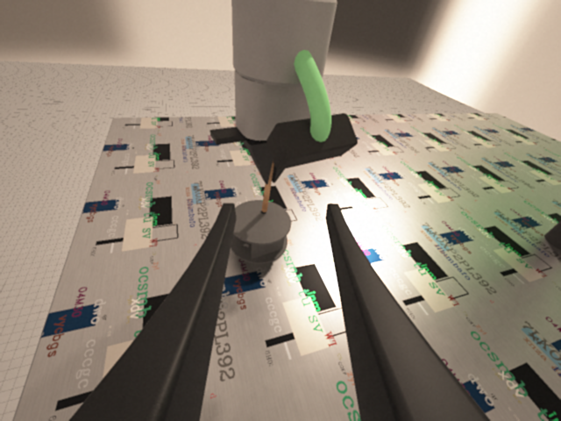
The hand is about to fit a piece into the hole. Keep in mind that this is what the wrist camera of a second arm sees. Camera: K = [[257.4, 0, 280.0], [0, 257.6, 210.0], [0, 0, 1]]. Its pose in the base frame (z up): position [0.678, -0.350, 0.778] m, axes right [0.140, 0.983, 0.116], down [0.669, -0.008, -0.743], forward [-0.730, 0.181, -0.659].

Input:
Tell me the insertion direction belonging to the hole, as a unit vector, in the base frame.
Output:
[0.00, 0.00, -1.00]
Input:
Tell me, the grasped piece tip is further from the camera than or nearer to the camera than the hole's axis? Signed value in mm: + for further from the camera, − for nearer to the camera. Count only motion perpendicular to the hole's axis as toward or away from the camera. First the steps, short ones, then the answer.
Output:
Tip at (264, 210), hole at (263, 211)
Gap along the axis ≈ 2.6 mm
Pushed straight in, it lands at (264, 212)
Its miss has a component of 0.1 px nearer to the camera
Scale that way ≈ 0.54 px/mm
Offset = 0.1 / 0.54 = 0.2 mm
Answer: -0.2
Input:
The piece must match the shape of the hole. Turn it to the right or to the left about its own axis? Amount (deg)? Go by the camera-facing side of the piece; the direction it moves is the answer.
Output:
Can't tell exactly from this view: somewhere between 45 degrees left and 19 degrees right. I'd look again from closer, or from another side.
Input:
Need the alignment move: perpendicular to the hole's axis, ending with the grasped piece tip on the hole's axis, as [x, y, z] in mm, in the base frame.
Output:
[-0.4, -1.1, 0.0]
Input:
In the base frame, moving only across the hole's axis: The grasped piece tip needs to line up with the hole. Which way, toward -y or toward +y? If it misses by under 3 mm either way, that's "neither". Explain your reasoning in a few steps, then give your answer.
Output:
Move to the right ≈ -1.1 mm, along [0.16, 0.99, 0.00]
Move further from the camera ≈ 0.3 mm, along [-0.99, 0.16, 0.00]
y: -1.1 × 0.99 + 0.3 × 0.16 = -1.0 mm
Answer: neither
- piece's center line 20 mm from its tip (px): (266, 197)
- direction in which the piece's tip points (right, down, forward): [-0.15, 0.75, 0.64]
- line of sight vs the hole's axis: 48 degrees
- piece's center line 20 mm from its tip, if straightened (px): (265, 198)
